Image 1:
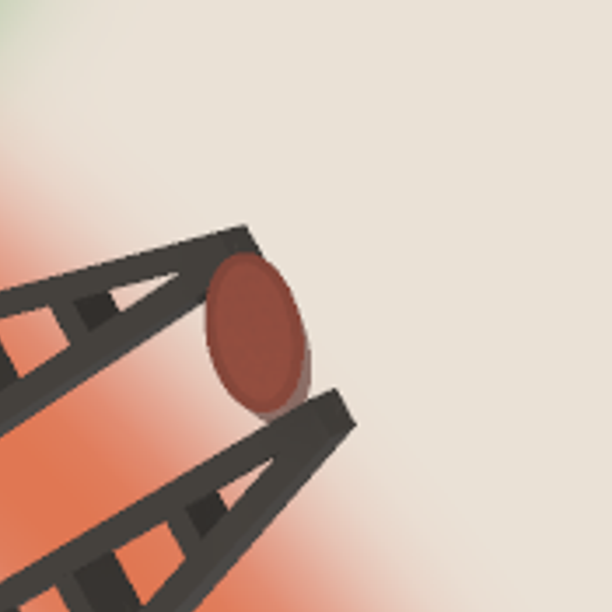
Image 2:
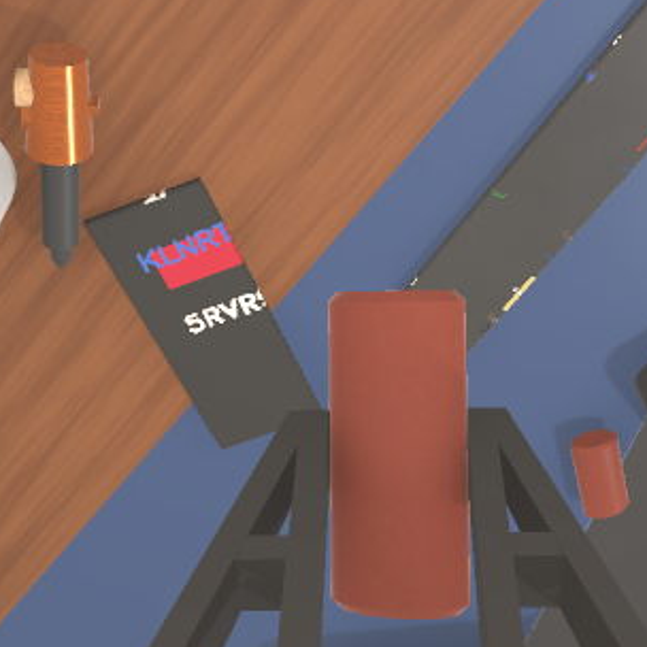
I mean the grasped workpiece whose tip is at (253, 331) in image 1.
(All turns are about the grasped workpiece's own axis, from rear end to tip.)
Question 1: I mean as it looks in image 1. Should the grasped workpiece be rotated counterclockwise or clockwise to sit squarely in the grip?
counterclockwise

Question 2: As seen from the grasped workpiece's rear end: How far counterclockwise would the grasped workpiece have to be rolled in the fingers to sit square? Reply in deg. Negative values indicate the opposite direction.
-18

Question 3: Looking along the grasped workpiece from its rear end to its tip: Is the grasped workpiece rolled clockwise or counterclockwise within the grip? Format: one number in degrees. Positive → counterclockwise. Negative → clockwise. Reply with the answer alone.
+18
